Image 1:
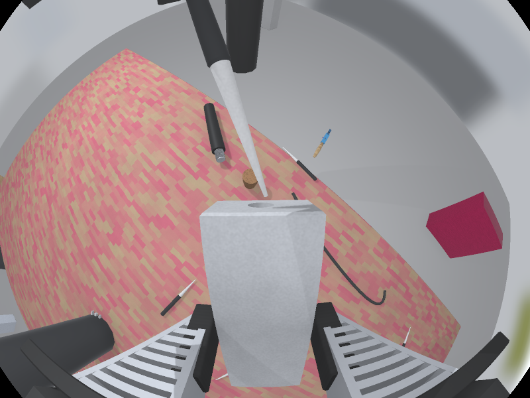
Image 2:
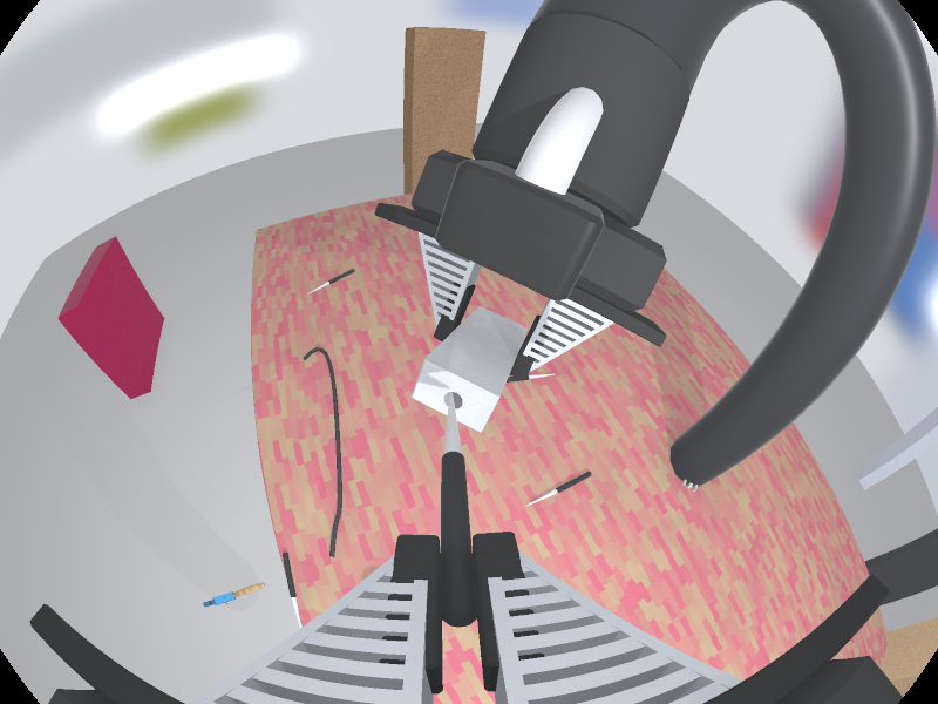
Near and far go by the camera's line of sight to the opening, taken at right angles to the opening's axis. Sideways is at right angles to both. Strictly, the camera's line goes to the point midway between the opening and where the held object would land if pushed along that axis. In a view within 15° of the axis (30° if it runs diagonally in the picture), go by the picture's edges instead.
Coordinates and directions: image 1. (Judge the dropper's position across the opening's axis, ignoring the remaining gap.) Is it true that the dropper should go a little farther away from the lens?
Yes

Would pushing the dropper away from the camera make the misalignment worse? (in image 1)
No

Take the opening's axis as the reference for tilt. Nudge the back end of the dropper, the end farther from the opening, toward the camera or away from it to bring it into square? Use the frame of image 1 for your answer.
Away from it

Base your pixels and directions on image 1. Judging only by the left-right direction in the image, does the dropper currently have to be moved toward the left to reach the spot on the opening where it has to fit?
Yes

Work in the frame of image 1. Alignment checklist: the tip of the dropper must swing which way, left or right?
left

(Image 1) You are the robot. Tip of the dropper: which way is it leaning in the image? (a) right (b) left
a
